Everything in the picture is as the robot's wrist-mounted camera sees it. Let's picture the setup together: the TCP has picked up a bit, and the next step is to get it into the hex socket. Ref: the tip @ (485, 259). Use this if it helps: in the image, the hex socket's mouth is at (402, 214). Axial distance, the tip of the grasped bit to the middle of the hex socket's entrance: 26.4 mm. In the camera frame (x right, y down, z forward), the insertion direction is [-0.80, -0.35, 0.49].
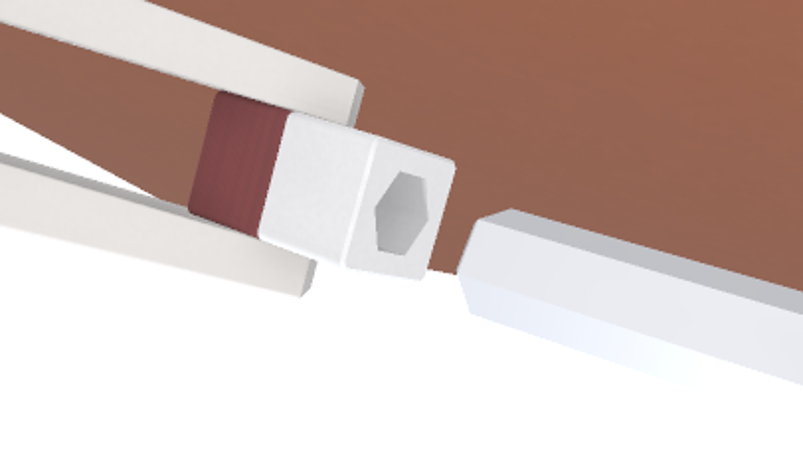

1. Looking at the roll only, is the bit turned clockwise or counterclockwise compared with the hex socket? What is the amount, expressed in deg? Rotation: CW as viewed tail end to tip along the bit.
counterclockwise, 19 degrees
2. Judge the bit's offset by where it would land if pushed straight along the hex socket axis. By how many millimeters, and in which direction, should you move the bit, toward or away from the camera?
22 mm away from the camera
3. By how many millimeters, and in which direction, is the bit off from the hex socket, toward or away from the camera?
22 mm toward the camera
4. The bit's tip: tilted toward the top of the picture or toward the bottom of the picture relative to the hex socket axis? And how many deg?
down, 1 degree
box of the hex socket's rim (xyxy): [375, 172, 427, 255]
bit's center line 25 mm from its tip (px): (744, 340)
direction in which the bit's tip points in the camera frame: [-0.81, -0.33, 0.49]
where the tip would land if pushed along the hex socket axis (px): (268, 185)
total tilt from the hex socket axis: 1 degree
